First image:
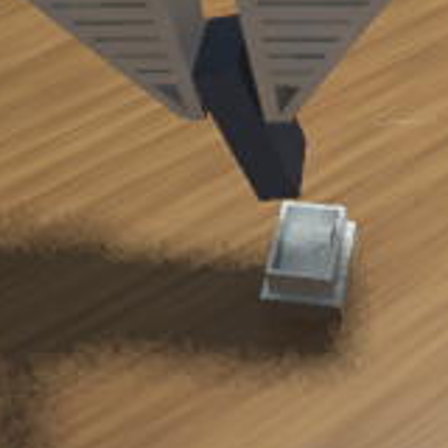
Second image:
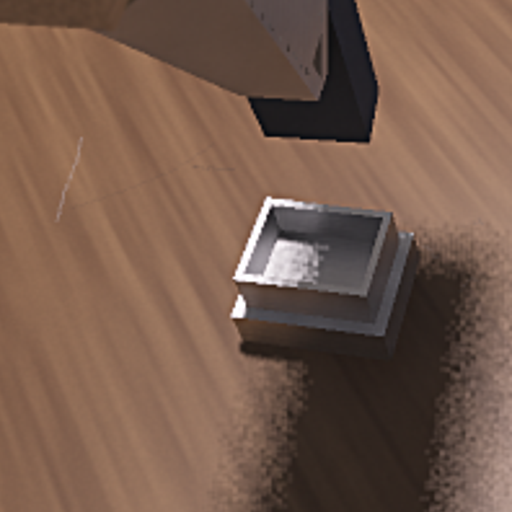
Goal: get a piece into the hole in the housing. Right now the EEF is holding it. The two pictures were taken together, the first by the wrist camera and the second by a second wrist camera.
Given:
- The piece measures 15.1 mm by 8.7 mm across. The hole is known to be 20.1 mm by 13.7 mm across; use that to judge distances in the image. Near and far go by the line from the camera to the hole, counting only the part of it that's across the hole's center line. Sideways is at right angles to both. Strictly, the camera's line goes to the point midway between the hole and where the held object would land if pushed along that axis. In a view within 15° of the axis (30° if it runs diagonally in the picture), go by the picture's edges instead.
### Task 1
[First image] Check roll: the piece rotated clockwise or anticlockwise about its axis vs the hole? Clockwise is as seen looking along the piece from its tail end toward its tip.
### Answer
Anticlockwise
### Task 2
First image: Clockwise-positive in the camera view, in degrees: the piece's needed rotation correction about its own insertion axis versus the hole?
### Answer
5°
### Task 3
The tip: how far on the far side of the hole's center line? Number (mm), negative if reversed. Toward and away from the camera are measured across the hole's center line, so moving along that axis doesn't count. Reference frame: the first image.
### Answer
-8.4
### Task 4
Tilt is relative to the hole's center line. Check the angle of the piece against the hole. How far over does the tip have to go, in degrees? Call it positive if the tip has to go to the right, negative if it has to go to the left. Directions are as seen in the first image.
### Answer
-12°
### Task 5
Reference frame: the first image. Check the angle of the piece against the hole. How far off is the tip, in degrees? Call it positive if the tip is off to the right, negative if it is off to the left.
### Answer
+12°
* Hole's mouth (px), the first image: (306, 239)
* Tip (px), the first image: (283, 170)
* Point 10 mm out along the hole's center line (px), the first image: (302, 214)
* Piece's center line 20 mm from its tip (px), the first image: (252, 107)
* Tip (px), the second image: (322, 113)
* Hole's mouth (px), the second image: (314, 245)
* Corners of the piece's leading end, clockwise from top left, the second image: (277, 83), (379, 90), (369, 144), (264, 136)
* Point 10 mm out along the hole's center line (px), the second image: (301, 210)
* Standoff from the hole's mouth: 35.8 mm
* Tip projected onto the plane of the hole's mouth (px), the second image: (365, 251)
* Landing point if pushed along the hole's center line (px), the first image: (299, 267)
